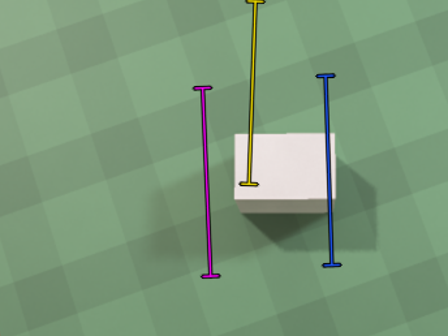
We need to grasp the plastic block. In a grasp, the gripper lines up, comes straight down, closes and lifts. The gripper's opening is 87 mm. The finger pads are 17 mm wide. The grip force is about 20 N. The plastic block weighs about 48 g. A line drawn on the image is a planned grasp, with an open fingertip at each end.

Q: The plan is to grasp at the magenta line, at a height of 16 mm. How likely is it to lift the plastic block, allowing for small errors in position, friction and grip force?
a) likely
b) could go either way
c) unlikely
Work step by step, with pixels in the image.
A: Open fingertips: (202, 88) and (210, 276)
Way in: clear.
Between the pads: nothing. They close 6 mm to the side of it.
Answer: c
